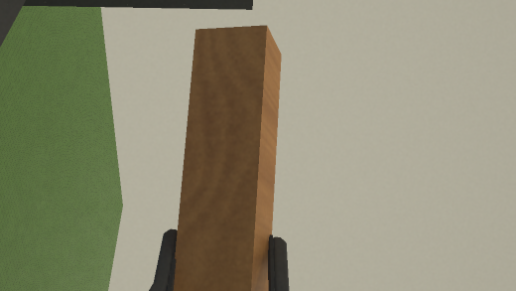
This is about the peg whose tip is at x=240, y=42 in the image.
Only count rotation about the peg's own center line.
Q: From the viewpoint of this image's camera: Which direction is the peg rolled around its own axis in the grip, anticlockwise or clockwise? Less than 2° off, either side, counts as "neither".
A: Anticlockwise
